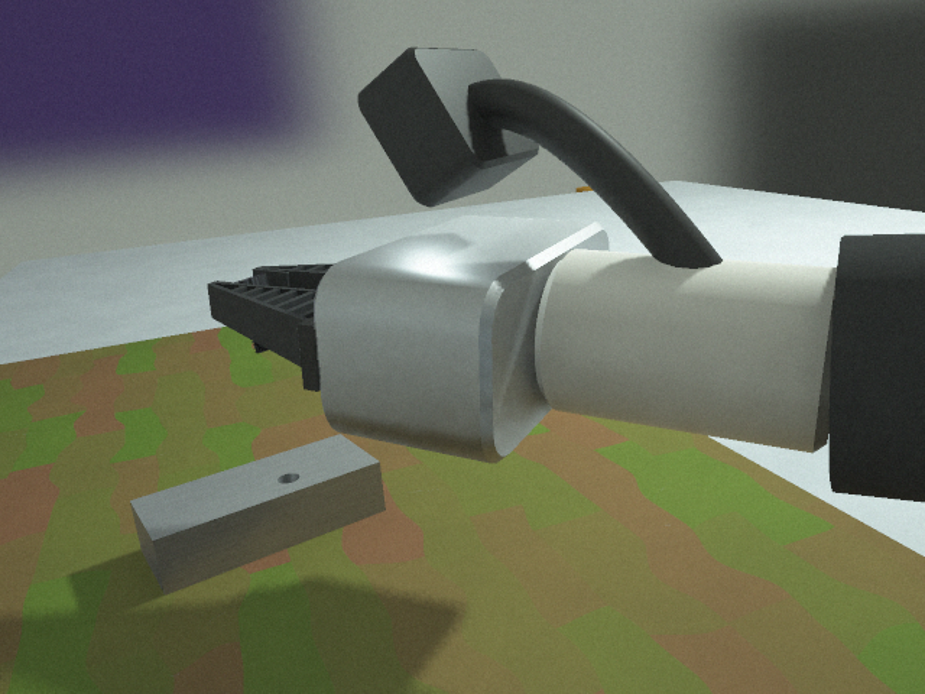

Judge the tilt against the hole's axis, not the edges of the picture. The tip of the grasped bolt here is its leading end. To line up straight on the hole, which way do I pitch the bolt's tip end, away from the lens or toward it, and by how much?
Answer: Away from the lens, 9°

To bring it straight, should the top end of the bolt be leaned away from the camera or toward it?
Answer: Lean it 9 degrees toward the camera.

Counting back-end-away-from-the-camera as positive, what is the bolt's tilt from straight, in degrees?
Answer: 9 degrees

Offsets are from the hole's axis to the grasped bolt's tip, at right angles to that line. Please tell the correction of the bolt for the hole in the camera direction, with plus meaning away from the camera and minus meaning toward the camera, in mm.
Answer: +3 mm

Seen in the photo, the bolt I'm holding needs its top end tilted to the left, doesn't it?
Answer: No
